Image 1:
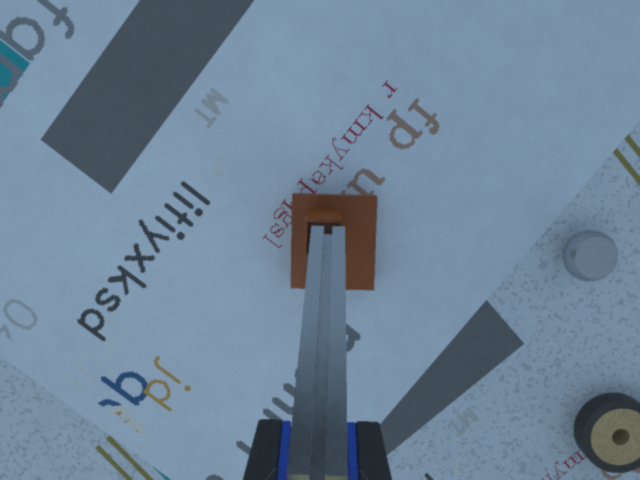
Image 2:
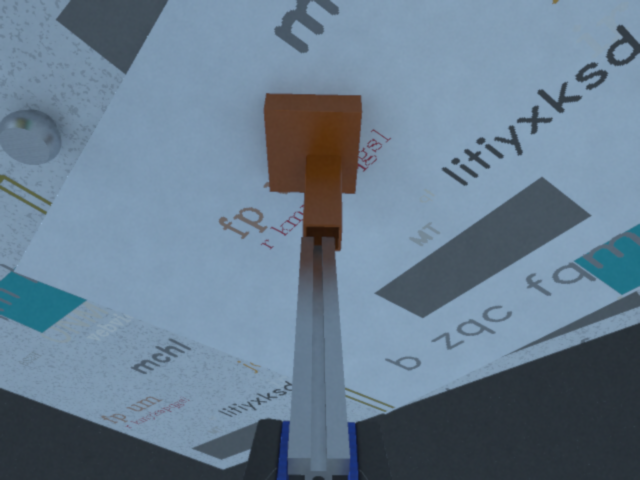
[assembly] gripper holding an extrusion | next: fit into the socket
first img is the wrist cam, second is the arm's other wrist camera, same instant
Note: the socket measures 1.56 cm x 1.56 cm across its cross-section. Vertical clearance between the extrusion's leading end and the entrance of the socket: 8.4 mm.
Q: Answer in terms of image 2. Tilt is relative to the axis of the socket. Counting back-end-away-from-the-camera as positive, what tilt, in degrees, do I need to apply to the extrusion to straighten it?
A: 22 degrees
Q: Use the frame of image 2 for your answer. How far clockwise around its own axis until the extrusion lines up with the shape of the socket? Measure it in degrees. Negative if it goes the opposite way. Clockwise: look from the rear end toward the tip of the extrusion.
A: 0
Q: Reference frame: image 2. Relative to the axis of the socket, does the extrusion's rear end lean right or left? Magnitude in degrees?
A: Right, 1°
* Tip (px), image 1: (327, 240)
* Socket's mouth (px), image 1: (323, 238)
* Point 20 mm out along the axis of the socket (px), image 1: (323, 244)
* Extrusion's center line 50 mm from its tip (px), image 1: (324, 307)
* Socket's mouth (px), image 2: (322, 238)
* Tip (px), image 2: (317, 251)
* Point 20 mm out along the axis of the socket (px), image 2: (321, 271)
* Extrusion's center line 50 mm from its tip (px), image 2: (317, 310)
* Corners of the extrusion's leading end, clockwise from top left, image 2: (301, 236), (334, 237), (333, 266), (301, 266)
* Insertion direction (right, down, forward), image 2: [0.02, -0.73, 0.68]
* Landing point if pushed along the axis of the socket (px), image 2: (317, 238)
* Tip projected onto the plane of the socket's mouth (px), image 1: (327, 238)
